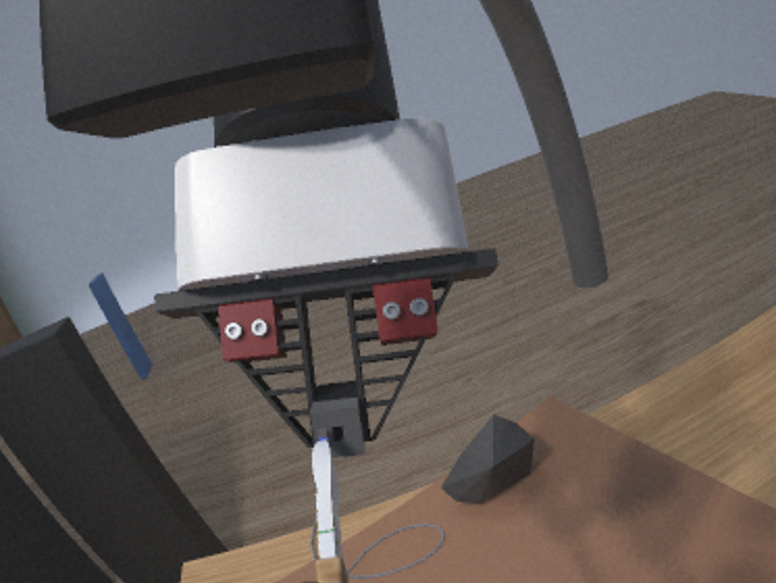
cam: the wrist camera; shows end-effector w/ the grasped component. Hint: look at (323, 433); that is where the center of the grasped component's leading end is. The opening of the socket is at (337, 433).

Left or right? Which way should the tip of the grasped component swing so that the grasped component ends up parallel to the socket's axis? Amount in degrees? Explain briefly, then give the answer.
Tip at (323, 433)
30 mm back along its center line: (328, 508)
If it were straight, that would be at (314, 487)
The difference has a component of 16.7 px right
At about 4.44 px/mm, that's 16.7 / 4.44 = 3.8 mm
Its back end leans asin(3.8 / 30) = 7° that way, so its tip points left
Final answer: right, 7°
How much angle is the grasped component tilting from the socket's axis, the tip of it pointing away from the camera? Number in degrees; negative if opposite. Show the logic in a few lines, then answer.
Tip at (323, 433)
30 mm back along its center line: (328, 508)
If it were straight, that would be at (314, 487)
The difference has a component of 20.9 px away from the camera
At about 3.68 px/mm, that's 20.9 / 3.68 = 5.7 mm
Its back end leans asin(5.7 / 30) = 11° that way, so its tip points towards the camera
Final answer: -11
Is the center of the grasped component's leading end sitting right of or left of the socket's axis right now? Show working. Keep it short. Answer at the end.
Tip at (323, 433), socket at (337, 433)
Gap along the axis ≈ 1.3 mm
Pushed straight in, it lands at (323, 432)
Its miss has a component of 14.1 px left
Scale that way ≈ 3.61 px/mm
Offset = 14.1 / 3.61 = 3.9 mm
Final answer: left
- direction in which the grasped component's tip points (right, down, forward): [-0.11, -0.31, 0.95]
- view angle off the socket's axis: 24°
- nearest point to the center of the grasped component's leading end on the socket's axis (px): (337, 435)
